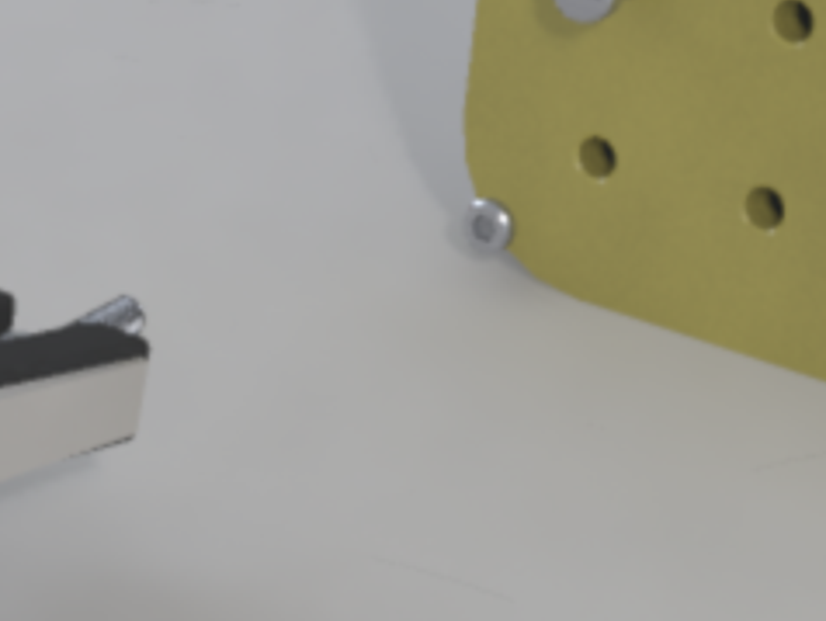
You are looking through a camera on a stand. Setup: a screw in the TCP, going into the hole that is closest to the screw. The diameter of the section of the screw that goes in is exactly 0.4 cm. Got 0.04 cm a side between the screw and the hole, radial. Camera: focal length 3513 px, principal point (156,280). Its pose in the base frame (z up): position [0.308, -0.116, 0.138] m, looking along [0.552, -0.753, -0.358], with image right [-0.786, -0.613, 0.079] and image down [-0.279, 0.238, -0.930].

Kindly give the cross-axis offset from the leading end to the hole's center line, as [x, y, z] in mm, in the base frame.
[-4.3, 0.0, -0.5]
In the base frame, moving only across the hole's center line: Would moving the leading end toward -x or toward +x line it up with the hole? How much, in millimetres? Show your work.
Move toward the bottom of the picture ≈ 2.8 mm, along [-0.56, 0.00, -0.83]
Move further from the camera ≈ -3.3 mm, along [0.83, 0.00, -0.56]
x: 2.8 × -0.56 + -3.3 × 0.83 = -4.3 mm
Answer: 4.3 mm -x
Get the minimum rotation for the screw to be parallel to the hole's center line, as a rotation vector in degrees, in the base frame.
[1, 0, -5]
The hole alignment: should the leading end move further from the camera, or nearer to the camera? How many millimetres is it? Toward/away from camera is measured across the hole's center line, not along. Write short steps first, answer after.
Leading end at (129,314), hole at (595,158)
Gap along the axis ≈ 76.9 mm
Pushed straight in, it lands at (562,143)
Its miss has a component of 25.2 px further from the camera
Scale that way ≈ 7.62 px/mm
Offset = 25.2 / 7.62 = 3.3 mm
Answer: 3.3 mm nearer
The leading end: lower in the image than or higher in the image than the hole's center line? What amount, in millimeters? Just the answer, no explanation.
2.8 mm higher
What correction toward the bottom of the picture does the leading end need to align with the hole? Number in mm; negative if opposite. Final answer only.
2.8
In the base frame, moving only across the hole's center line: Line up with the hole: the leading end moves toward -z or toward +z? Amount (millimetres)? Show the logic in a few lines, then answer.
Move toward the bottom of the picture ≈ 2.8 mm, along [-0.56, 0.00, -0.83]
Move further from the camera ≈ -3.3 mm, along [0.83, 0.00, -0.56]
z: 2.8 × -0.83 + -3.3 × -0.56 = -0.5 mm
Answer: 0.5 mm -z
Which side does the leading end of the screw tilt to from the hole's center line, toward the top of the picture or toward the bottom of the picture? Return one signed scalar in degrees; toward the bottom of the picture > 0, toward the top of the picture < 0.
-4
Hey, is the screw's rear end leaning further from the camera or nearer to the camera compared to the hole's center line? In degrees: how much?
Can't tell exactly from this view: probably between 9 degrees nearer and 23 degrees further. A closer look or another angle would help.
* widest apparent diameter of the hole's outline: 43 px
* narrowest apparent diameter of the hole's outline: 36 px
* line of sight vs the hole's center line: 34 degrees
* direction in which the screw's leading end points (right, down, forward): [0.54, -0.29, 0.79]
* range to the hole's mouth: 38.7 cm
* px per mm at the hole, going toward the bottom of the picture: 9.1
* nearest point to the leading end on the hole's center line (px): (165,333)
